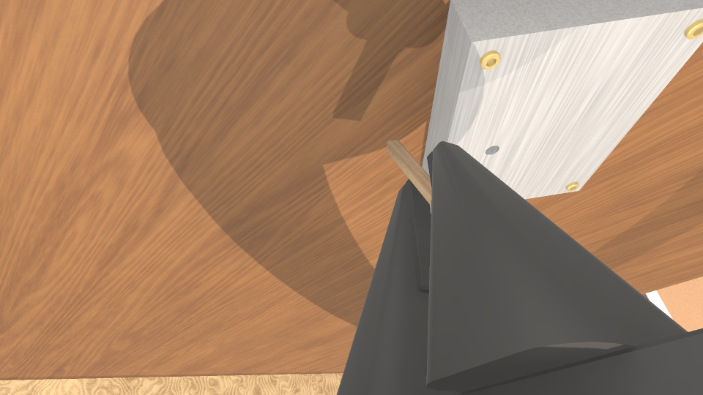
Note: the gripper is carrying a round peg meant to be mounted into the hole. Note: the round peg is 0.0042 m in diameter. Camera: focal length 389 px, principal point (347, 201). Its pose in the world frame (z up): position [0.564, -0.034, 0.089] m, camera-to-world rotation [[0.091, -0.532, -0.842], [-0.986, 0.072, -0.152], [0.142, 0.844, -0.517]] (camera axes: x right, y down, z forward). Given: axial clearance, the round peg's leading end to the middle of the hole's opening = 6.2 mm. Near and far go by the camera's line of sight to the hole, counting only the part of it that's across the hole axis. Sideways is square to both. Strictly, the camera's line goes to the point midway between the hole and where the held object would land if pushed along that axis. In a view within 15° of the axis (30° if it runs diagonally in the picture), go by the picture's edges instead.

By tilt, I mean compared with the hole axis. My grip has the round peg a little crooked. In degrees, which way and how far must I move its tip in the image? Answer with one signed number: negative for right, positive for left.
-18.7°

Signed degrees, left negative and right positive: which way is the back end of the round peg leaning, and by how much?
+18.7°

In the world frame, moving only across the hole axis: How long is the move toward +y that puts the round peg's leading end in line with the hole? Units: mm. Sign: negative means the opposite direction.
-38.0

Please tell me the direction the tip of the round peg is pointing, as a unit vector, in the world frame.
[-0.27, 0.22, -0.94]

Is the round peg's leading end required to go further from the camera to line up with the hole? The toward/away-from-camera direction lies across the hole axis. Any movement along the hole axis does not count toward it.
Yes

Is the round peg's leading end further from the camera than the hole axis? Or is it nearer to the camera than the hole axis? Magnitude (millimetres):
30.7 mm nearer

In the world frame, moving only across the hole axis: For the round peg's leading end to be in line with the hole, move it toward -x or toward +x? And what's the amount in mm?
14.1 mm -x

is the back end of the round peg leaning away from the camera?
no

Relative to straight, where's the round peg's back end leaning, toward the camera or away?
It's leaning toward the camera.

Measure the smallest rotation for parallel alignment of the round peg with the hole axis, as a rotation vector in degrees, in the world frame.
[-13, -16, 0]
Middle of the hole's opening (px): (492, 150)
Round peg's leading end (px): (389, 142)
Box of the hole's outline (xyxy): [485, 145, 499, 154]
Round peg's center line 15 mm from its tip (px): (417, 175)
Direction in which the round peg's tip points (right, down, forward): [-0.37, -0.63, 0.68]
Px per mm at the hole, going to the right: 3.3
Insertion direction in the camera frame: [-0.14, -0.84, 0.52]
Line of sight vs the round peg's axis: 43.9°
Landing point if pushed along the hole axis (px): (385, 124)
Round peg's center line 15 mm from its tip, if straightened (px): (401, 188)
